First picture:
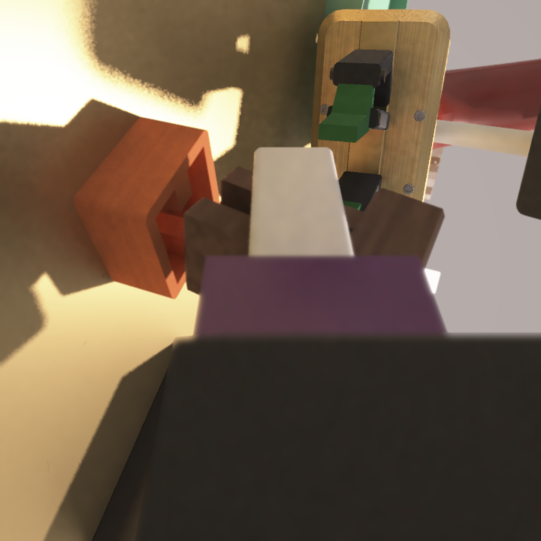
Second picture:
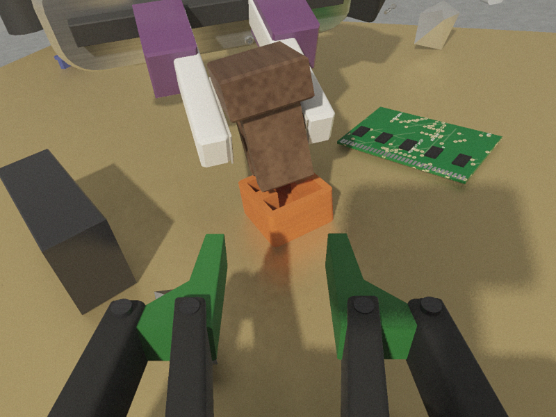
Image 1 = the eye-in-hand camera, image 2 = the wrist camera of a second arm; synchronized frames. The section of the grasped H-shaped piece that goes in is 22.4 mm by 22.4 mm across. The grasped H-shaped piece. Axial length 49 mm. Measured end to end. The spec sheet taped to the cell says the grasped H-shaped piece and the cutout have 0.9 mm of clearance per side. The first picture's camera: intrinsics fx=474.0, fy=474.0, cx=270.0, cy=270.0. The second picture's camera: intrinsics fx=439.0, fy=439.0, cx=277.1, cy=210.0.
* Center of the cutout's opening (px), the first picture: (190, 217)
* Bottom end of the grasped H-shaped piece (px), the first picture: (208, 226)
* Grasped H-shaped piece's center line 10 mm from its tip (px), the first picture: (245, 241)
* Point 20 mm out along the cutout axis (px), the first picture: (268, 236)
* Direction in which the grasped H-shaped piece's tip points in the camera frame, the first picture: [-0.89, -0.37, 0.26]
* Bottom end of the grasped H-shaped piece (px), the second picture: (280, 173)
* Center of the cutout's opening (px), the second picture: (283, 185)
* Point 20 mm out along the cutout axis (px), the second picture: (278, 145)
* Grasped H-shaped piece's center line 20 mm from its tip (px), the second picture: (270, 130)
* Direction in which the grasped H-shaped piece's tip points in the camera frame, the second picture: [0.21, 0.81, 0.55]
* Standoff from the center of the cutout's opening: 5.4 mm
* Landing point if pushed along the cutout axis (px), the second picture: (282, 184)
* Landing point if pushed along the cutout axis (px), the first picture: (188, 221)

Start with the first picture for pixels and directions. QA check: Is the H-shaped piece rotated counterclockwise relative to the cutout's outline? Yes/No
No

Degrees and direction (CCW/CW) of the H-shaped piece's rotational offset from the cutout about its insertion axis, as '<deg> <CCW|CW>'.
12 CW

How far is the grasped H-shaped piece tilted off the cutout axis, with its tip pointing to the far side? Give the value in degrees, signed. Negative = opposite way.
3

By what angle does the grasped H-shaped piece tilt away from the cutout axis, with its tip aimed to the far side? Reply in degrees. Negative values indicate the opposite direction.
3

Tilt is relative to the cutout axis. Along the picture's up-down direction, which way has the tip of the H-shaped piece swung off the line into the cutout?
Upward

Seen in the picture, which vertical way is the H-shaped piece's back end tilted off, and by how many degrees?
Down, 7°

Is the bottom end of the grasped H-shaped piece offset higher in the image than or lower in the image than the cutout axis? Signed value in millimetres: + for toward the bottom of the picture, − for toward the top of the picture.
1.0

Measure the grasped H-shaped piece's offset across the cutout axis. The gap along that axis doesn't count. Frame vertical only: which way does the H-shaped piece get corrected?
Toward the top
